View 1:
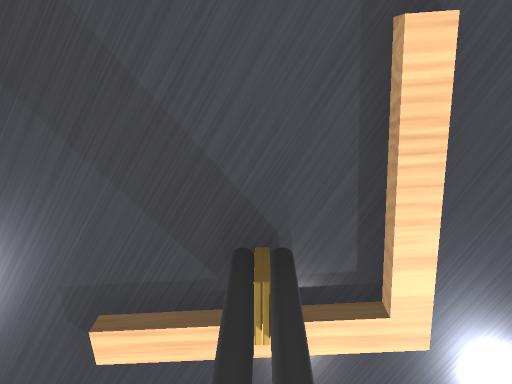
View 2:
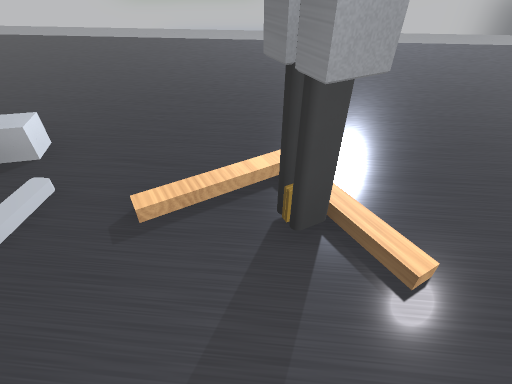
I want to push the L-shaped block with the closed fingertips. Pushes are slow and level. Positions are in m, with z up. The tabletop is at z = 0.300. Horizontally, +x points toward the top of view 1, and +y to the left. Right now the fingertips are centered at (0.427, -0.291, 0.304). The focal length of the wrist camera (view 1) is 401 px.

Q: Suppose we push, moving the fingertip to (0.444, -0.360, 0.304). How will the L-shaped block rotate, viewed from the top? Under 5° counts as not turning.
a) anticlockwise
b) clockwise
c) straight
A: c

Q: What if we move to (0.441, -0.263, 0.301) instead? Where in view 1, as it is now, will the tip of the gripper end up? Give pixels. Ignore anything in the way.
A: (183, 235)
